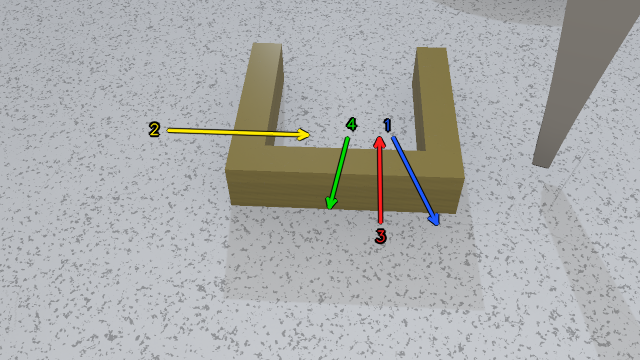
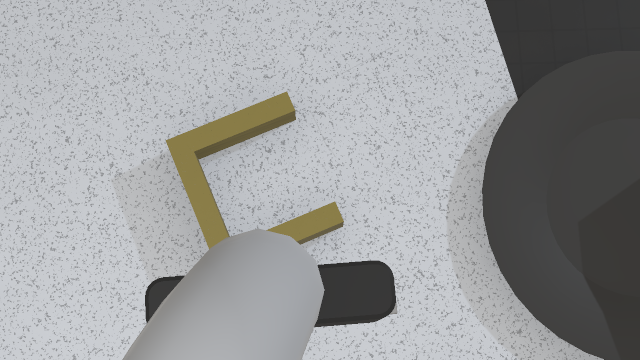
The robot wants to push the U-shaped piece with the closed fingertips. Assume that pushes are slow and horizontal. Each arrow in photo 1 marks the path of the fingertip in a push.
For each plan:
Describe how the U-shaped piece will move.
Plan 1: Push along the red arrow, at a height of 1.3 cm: It slides, and turns counterclockwise by about 20° (seen from above).
